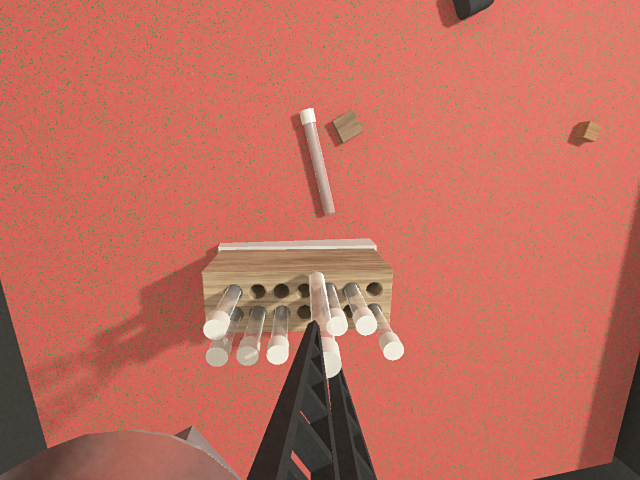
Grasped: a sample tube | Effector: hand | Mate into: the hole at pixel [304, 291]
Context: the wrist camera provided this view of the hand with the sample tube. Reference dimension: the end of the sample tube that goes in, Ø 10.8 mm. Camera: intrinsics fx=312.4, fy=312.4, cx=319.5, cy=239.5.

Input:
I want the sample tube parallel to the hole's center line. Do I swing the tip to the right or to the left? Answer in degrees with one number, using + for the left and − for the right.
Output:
1
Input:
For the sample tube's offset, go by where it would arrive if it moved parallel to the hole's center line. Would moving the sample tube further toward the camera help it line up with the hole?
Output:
No
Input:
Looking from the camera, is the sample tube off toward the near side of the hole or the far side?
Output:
Near side
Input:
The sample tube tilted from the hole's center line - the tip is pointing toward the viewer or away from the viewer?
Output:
toward
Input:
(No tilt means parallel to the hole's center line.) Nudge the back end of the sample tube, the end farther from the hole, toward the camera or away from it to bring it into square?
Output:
Toward the camera
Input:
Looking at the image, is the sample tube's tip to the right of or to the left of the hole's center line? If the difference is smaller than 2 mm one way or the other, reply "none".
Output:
right
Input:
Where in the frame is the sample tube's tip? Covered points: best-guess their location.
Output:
(316, 277)
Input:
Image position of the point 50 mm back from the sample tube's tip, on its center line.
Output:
(320, 311)
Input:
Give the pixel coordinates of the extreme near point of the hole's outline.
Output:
(303, 284)
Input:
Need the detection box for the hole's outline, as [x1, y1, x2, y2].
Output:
[297, 284, 312, 298]
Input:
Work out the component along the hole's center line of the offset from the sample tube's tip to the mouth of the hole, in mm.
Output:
8.4 mm
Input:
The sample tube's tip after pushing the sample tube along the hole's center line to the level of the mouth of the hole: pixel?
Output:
(315, 274)
